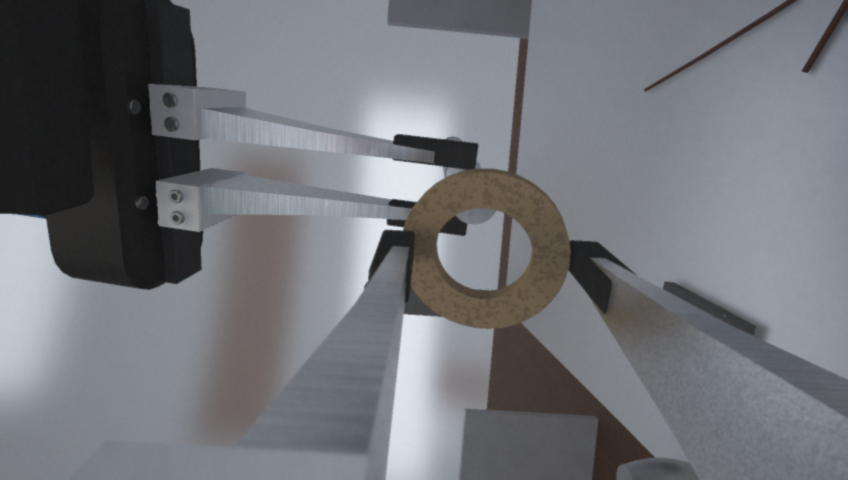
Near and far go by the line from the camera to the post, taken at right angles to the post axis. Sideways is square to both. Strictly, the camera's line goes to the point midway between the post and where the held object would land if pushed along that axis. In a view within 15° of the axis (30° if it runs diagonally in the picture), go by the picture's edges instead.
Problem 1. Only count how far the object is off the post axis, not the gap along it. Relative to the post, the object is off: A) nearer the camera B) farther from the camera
B
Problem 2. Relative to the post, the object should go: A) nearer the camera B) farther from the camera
A
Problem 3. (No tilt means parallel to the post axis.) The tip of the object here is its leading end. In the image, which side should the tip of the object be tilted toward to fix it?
Left
